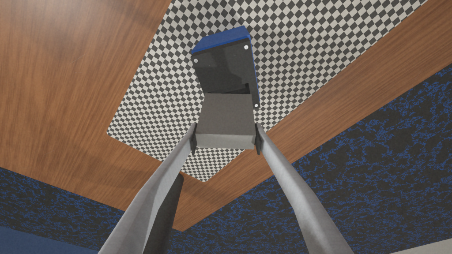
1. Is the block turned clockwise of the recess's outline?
Yes.
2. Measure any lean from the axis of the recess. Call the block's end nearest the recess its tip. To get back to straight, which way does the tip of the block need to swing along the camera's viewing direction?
Away from the camera
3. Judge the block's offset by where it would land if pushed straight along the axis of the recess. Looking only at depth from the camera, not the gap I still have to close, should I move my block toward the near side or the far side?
Toward the far side.
